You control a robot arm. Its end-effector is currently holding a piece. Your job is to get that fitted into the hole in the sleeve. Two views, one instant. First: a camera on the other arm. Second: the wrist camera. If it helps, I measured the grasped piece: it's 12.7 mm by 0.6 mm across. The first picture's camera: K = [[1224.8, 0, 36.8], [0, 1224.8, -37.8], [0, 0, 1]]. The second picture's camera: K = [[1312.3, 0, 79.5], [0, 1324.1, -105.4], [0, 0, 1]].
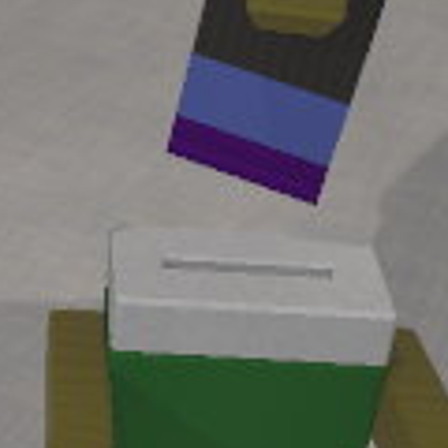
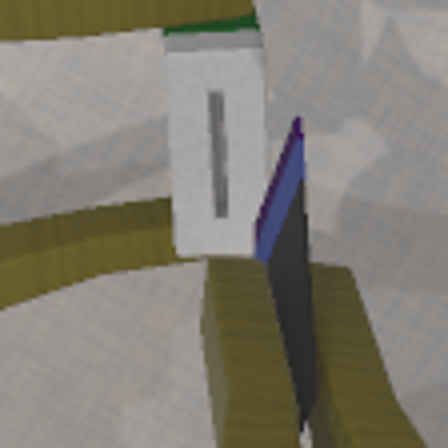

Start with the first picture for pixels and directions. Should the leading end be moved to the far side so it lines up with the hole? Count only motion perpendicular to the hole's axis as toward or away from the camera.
no
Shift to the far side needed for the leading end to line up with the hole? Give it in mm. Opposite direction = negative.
-5
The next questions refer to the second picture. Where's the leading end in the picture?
(277, 172)
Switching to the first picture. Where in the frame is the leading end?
(240, 176)
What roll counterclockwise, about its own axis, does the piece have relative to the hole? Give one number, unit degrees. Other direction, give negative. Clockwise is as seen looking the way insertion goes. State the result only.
-19.4
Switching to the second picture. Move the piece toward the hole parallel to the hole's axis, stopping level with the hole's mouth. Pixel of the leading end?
(272, 148)
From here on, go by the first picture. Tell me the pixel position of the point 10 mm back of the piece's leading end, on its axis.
(270, 77)
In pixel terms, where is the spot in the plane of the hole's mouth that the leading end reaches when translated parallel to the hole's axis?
(233, 226)
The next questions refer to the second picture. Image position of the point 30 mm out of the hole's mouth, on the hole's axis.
(240, 342)
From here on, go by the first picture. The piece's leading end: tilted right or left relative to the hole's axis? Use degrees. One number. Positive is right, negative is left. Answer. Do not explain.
-6.4
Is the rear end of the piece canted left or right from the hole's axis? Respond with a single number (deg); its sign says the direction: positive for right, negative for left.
6.4
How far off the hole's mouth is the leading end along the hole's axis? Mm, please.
5 mm
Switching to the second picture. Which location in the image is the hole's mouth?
(219, 157)
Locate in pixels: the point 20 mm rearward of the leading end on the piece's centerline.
(281, 315)
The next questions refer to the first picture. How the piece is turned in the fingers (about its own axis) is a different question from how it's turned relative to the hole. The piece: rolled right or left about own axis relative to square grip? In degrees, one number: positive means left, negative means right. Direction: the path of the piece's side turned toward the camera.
10.5
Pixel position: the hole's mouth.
(249, 266)
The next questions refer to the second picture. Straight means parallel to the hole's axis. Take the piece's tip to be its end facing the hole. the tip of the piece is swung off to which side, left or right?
right
